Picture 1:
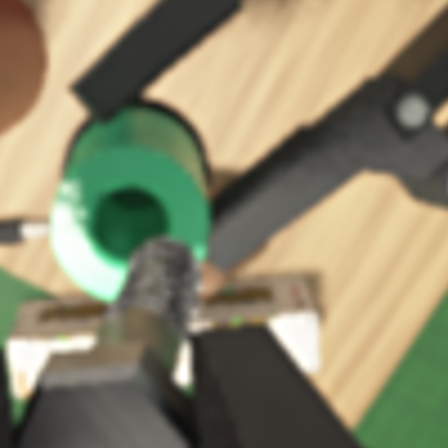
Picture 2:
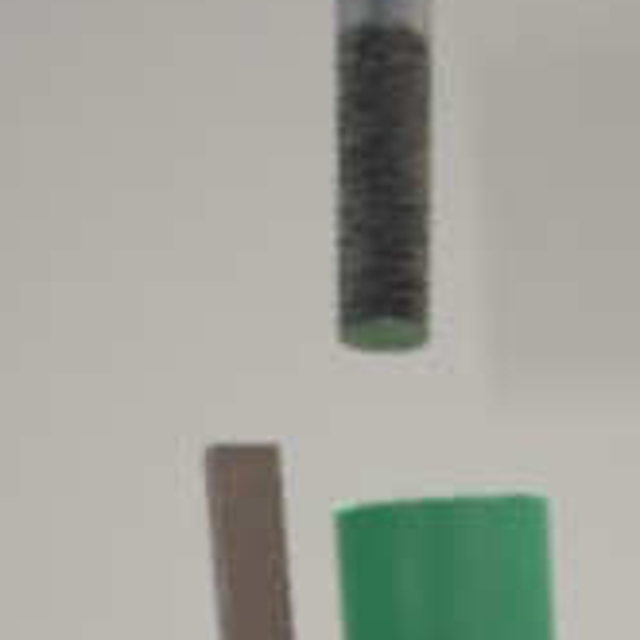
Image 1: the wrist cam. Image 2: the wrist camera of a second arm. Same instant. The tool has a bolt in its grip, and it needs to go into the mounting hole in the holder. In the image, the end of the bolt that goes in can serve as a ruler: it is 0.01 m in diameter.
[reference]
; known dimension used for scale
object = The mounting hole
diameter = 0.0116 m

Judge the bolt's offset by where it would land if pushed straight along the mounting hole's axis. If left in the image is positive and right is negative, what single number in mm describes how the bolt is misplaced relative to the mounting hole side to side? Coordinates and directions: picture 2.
+4.9 mm

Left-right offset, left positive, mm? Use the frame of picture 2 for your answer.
4.9 mm

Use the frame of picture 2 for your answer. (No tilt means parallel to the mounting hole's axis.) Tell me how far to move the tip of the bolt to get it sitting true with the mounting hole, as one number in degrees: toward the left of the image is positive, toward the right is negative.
-3.8°

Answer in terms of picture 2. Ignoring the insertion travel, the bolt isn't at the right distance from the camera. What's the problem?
It's too close to the camera.

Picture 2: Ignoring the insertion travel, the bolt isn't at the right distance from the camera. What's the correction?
Move it farther from the camera.

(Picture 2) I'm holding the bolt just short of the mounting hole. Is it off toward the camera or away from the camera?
It's off toward the camera.

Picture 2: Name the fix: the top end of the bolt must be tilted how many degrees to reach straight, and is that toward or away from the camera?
4.9 degrees toward the camera
